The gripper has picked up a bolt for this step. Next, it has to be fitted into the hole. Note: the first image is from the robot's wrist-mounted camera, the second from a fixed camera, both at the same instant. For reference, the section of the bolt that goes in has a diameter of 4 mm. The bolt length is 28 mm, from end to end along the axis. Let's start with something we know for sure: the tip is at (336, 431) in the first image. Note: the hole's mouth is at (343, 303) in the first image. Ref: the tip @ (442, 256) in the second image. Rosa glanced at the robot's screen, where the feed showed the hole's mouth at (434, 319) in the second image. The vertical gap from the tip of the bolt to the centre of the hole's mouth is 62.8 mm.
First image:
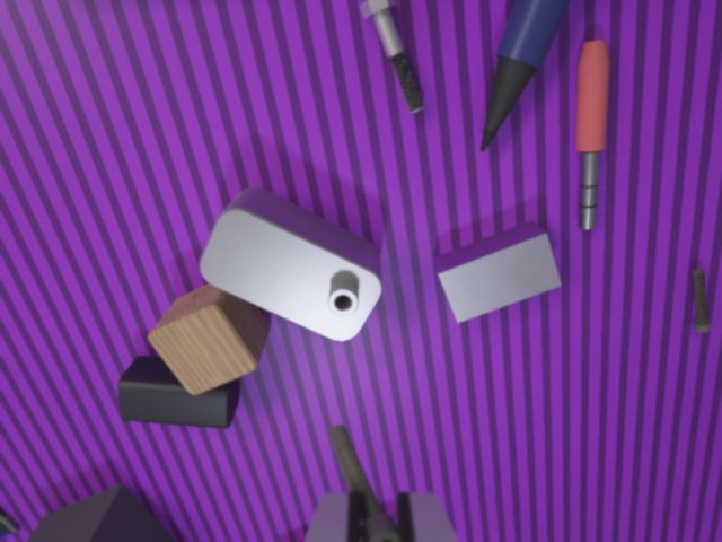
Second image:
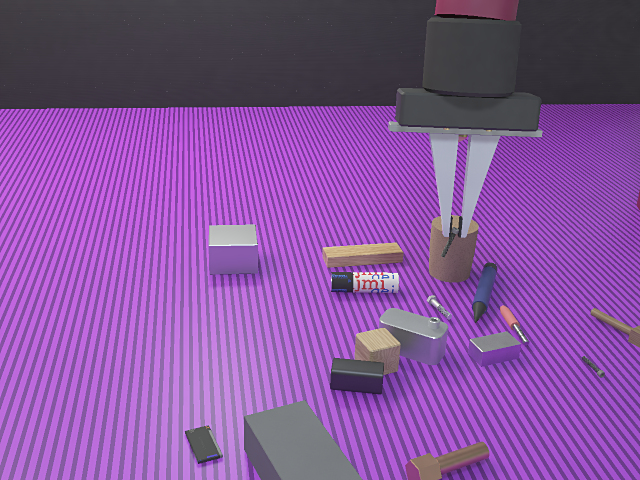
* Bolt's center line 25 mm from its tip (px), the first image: (378, 530)
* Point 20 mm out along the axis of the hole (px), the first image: (340, 334)
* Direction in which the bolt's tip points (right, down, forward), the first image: [-0.31, -0.36, 0.88]
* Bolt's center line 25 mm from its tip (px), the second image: (454, 231)
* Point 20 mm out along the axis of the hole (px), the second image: (436, 300)
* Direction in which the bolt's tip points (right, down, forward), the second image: [-0.35, 0.85, 0.39]
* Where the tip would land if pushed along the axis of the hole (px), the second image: (435, 318)
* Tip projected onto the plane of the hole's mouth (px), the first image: (345, 297)
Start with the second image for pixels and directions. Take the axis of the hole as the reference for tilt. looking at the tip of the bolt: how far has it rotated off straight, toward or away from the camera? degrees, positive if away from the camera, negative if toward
-5°
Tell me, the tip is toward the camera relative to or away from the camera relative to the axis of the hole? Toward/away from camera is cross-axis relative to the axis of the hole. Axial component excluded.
Away
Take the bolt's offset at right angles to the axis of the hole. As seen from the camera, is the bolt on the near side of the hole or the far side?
far
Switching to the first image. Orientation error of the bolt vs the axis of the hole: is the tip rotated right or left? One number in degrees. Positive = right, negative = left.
-18
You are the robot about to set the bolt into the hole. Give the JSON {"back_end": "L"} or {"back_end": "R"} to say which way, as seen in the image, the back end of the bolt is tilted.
{"back_end": "R"}
